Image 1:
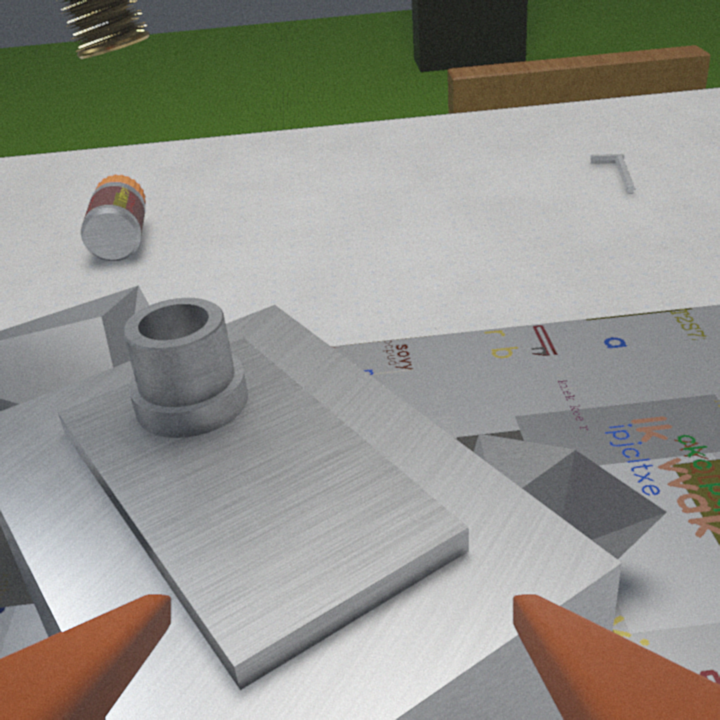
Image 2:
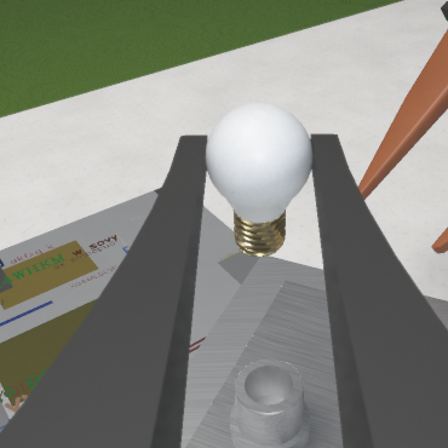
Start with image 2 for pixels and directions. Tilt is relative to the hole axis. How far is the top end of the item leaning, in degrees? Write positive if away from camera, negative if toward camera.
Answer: -11.9°
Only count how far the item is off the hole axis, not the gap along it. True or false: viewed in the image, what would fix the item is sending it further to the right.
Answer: True
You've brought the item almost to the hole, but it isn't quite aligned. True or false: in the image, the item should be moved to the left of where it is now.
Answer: False
